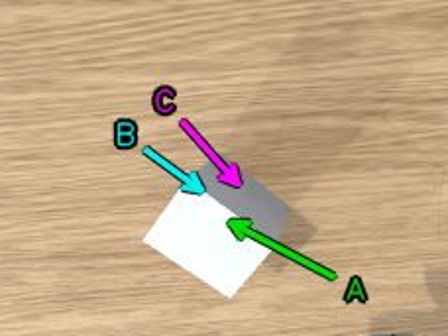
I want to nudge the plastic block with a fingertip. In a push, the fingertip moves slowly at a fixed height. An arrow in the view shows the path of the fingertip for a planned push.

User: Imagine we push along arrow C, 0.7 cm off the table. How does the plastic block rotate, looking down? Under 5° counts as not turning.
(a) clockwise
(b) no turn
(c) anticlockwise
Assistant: a
